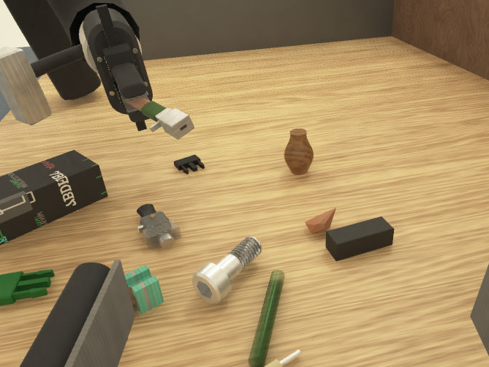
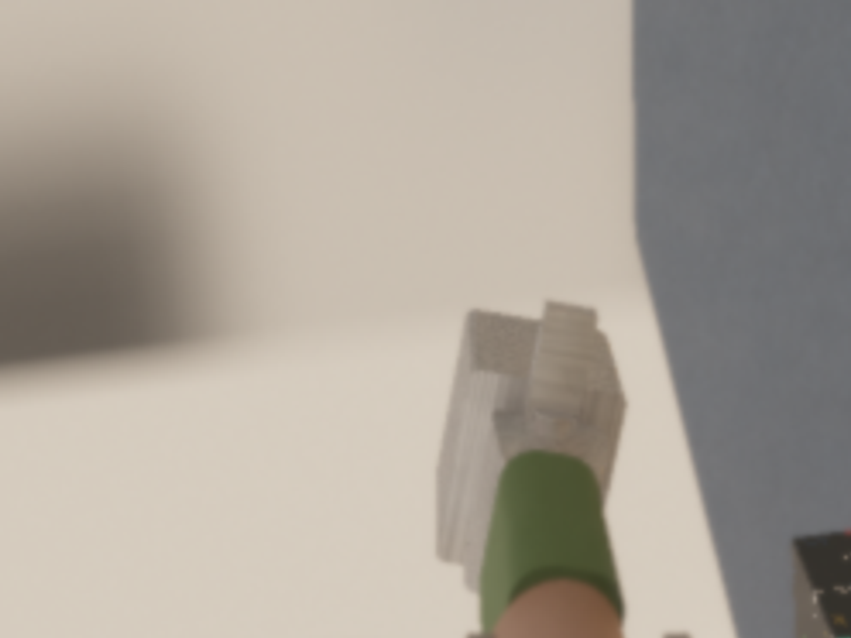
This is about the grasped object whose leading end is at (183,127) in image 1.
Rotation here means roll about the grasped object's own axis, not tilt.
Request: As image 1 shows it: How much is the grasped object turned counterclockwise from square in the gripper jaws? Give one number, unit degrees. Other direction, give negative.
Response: 10
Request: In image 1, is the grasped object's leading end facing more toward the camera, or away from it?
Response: Toward
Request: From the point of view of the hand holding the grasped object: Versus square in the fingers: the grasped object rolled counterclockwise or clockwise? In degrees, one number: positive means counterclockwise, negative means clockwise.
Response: -10
